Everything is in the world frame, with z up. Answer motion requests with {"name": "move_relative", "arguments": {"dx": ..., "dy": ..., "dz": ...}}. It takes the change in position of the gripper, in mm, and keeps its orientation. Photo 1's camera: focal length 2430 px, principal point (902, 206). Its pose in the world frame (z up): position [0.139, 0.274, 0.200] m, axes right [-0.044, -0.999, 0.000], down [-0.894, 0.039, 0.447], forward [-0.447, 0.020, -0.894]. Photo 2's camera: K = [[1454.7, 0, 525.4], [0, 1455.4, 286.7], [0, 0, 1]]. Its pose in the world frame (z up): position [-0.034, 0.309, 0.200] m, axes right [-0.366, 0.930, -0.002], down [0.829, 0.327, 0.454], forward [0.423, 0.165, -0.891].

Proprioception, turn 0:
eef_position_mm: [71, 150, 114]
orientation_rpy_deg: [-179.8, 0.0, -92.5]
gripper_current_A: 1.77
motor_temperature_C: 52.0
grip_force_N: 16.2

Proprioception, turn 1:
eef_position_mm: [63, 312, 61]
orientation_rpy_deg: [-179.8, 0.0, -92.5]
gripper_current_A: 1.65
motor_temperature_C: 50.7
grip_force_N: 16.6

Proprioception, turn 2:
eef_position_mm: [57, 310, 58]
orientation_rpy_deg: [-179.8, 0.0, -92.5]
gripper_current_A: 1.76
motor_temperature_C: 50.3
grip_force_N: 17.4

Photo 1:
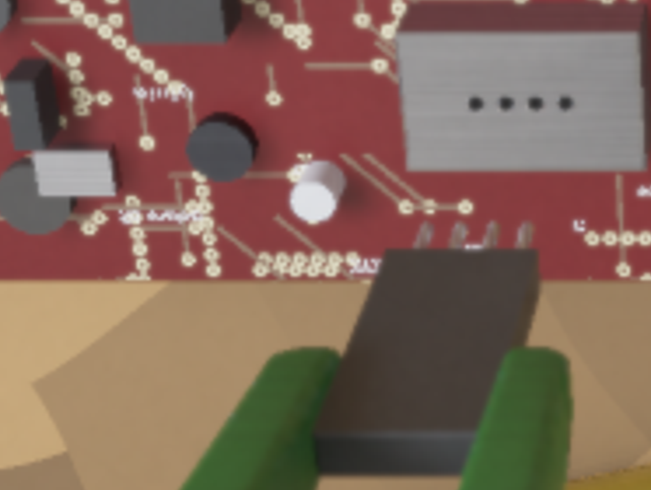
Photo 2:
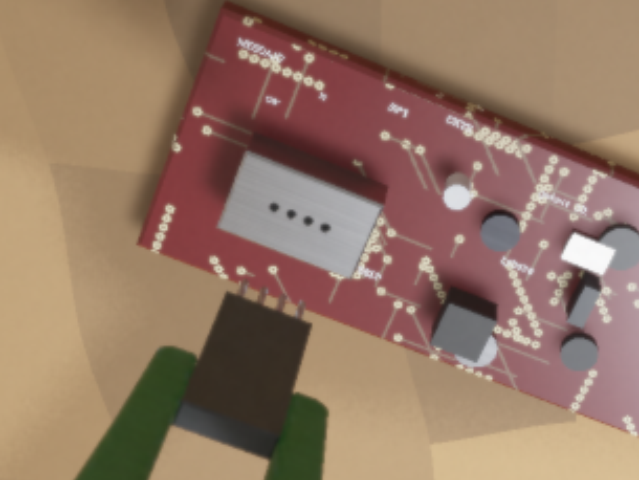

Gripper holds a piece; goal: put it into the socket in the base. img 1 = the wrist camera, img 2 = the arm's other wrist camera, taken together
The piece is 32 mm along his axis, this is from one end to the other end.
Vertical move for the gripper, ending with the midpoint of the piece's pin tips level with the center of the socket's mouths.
{"name": "move_relative", "arguments": {"dx": 0, "dy": 0, "dz": -23}}
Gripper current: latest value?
1.76 A
